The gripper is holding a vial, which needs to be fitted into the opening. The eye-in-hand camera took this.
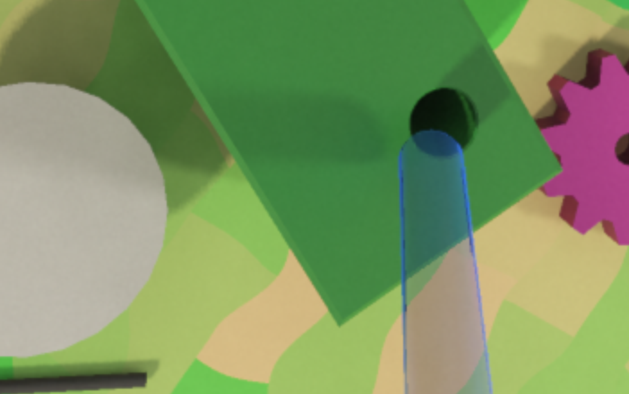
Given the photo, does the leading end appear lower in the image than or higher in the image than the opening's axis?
Lower
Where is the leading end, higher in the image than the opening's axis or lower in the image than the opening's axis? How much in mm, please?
3.1 mm lower
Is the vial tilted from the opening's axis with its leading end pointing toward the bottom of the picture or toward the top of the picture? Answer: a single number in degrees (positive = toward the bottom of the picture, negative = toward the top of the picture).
-18
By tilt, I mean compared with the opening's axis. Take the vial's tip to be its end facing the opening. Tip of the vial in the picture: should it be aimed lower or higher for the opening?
lower
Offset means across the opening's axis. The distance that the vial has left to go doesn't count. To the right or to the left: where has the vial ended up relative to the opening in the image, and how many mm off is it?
To the left, 3.4 mm
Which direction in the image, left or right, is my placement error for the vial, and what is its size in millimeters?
Left, 3.4 mm
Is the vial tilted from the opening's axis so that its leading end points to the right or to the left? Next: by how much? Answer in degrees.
12° right
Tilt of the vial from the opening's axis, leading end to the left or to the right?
Right
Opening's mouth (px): (443, 122)
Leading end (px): (430, 155)
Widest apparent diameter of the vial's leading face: 58 px
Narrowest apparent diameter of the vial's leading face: 49 px
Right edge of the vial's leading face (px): (459, 157)
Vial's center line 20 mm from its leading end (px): (437, 249)
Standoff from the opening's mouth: 5.3 mm
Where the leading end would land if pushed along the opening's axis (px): (421, 145)
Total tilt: 22°
